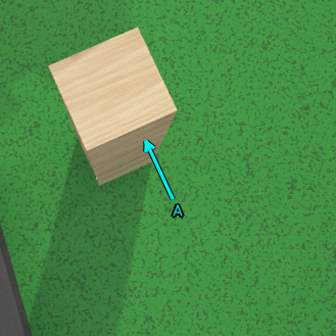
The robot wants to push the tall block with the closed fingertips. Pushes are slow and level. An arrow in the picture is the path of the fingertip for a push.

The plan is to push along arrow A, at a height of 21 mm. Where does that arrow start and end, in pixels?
From (172, 198) to (146, 141)

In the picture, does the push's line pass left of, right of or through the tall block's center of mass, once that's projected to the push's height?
Right of it

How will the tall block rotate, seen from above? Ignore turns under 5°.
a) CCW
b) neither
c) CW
a
